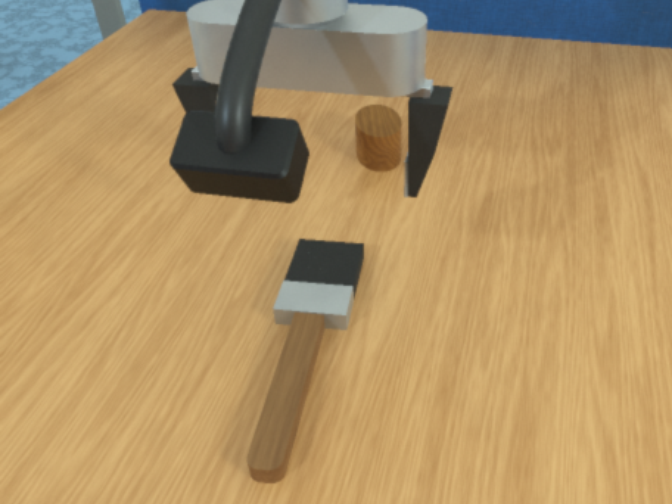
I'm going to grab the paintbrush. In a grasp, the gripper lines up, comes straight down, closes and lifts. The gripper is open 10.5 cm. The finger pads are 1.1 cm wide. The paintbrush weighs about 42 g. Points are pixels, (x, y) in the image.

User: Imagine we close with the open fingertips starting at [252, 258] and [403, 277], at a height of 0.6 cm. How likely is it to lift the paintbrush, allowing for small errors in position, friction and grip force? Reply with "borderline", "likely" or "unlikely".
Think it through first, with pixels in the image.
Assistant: Way in: clear.
The fingers overlap it by 0.6 cm from their tips.
Width at the pads: 4.5 cm
Once gripped, the pads press on it head-on.
Weight: about 42 g
Center of mass: [310, 320], 5.0 cm horizontally from the middle of where it's gripped
The pads can hold that.
Answer: likely
